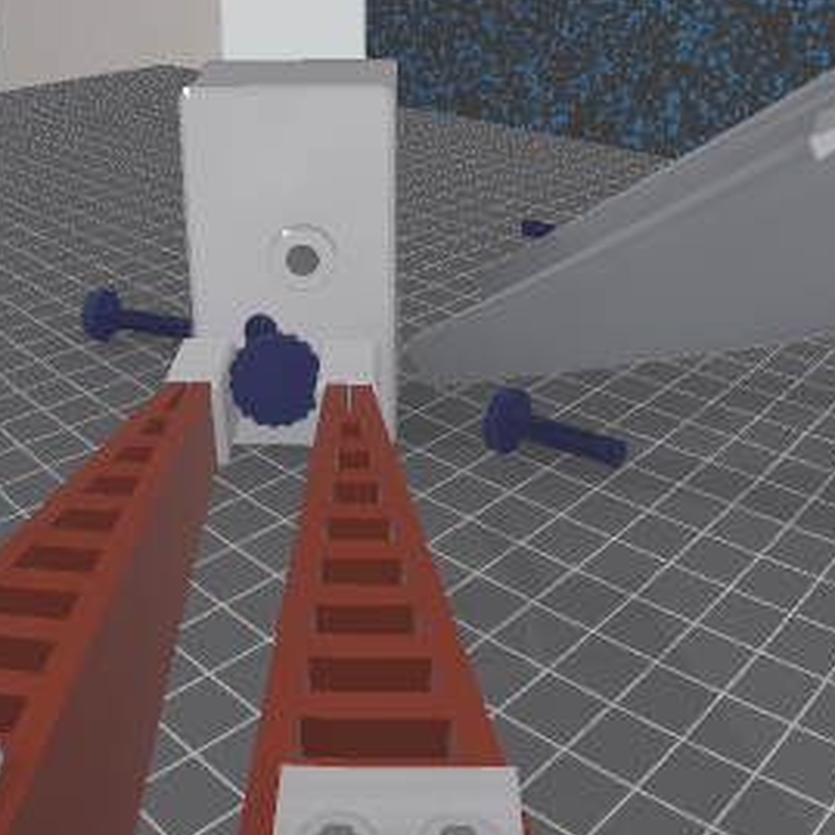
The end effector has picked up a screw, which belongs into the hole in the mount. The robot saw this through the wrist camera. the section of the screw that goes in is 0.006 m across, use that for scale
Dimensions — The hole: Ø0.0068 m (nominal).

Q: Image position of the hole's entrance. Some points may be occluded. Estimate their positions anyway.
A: (302, 260)
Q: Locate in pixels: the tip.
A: (260, 329)
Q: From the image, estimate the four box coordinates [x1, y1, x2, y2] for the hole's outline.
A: [286, 244, 319, 276]
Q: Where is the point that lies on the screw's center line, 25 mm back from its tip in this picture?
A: (274, 374)
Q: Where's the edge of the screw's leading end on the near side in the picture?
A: (264, 314)
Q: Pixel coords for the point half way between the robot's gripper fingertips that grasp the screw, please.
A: (281, 378)
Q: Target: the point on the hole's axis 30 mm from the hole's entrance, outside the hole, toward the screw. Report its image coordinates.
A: (285, 318)
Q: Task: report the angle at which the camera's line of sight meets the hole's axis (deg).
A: 21°
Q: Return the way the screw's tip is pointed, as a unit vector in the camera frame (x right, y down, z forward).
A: [-0.23, -0.18, 0.96]
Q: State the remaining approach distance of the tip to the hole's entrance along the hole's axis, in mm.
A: 28.4 mm
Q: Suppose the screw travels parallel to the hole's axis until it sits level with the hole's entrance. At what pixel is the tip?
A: (279, 273)
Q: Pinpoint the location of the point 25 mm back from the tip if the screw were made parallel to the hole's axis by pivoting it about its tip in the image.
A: (238, 394)
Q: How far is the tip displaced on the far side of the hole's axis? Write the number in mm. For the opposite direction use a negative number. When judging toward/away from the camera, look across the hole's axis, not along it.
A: 4.1
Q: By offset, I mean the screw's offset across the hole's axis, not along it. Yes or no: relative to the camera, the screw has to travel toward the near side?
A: Yes
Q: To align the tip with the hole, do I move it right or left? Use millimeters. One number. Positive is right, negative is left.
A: 3.7
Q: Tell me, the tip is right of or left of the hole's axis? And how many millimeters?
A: left, 3.7 mm
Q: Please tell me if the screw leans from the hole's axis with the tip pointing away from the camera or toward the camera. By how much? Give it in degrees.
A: away, 11°
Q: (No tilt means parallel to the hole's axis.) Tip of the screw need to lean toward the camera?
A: Yes
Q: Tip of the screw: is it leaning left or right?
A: Left.
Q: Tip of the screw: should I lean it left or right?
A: Right.
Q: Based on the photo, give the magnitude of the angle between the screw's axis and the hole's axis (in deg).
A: 15°
